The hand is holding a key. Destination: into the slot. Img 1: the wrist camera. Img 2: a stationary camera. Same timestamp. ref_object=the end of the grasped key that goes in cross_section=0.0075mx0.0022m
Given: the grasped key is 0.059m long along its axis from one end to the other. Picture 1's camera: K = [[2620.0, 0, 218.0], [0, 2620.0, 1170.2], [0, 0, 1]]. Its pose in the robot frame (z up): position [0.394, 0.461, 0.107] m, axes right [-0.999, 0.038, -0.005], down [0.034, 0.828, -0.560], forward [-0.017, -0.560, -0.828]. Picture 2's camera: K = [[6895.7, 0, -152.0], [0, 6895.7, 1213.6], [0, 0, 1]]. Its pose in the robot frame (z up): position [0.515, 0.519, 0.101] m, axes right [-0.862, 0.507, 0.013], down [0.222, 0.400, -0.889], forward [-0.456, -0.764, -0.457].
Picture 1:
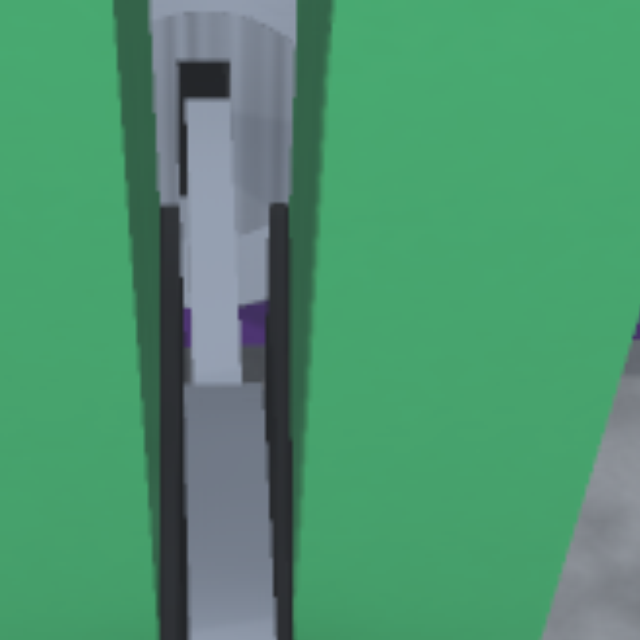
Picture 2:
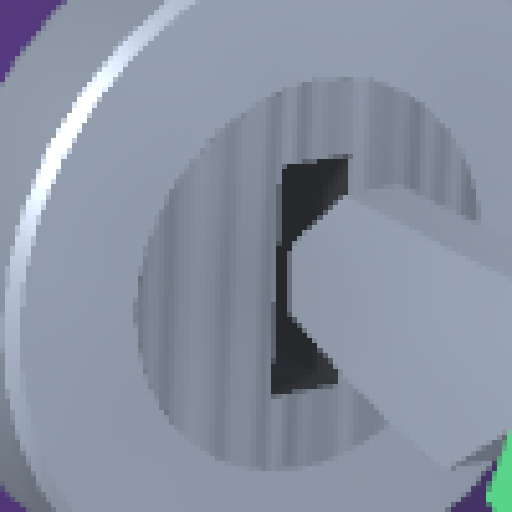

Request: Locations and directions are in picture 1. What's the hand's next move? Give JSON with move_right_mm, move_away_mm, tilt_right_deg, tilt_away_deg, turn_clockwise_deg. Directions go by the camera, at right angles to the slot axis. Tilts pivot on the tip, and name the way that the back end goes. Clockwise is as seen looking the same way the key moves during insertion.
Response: {"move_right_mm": -0.2, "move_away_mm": 0.1, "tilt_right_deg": 0, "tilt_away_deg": 1, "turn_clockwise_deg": 0}
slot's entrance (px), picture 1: (203, 130)
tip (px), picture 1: (207, 130)
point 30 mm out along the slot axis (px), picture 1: (215, 525)
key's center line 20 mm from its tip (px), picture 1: (215, 378)
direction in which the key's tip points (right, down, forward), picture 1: [-0.02, -0.82, 0.57]
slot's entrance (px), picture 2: (309, 276)
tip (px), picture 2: (317, 273)
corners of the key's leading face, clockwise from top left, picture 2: (290, 246), (346, 236), (343, 300), (288, 311)
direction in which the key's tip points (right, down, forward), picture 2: [-0.49, -0.39, 0.78]
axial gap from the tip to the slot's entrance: 0 mm
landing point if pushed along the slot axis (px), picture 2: (314, 272)
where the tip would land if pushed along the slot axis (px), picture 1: (207, 128)
